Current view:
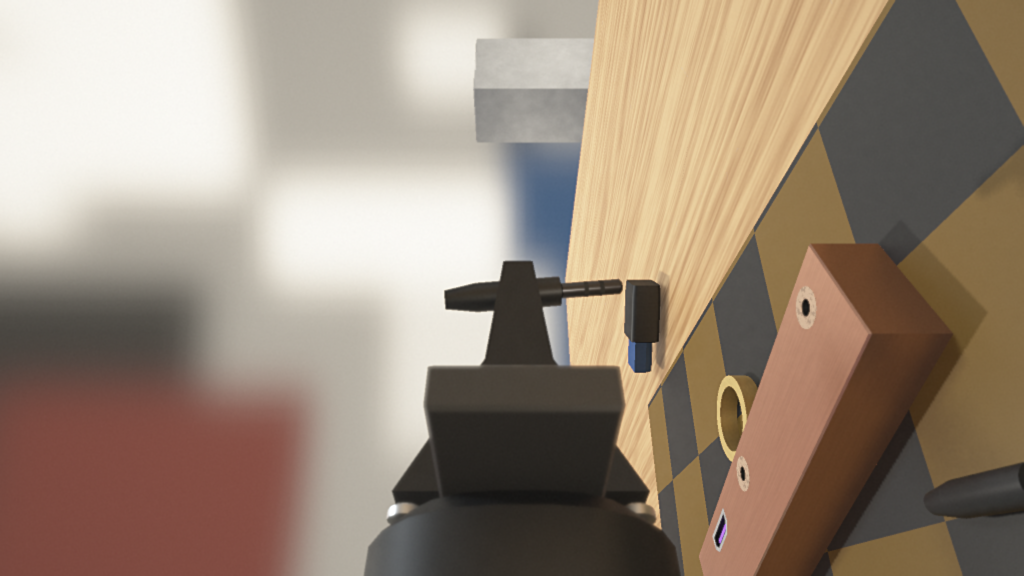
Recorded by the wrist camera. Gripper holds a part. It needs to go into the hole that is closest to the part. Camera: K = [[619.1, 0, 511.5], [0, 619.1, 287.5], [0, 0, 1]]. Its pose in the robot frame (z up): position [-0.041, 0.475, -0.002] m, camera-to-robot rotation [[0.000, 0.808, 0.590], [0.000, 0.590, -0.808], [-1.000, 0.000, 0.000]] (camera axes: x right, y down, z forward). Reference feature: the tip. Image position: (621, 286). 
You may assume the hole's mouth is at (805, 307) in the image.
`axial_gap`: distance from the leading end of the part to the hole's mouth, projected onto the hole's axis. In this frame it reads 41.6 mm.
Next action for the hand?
Tilt the part's tail end 4.4° toward the top of the picture and 4.2° away from the viewer, pivoting on its tip. Move the part 4.8 mm toward the bottom of the picture and 0.9 mm away from the viewer. Then guide it straight in.

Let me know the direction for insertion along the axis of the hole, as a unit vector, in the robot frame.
[0.00, 0.00, -1.00]

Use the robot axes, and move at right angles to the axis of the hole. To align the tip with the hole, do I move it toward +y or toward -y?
+y

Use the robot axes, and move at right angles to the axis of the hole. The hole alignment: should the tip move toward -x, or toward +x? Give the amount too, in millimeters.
+x, 4.4 mm

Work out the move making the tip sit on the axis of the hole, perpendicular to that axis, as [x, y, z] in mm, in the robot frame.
[4.4, 2.2, 0.0]
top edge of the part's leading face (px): (621, 280)
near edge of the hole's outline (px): (810, 307)
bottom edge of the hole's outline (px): (806, 316)
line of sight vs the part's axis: 75.7°
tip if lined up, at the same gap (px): (620, 307)
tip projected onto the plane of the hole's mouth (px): (807, 286)
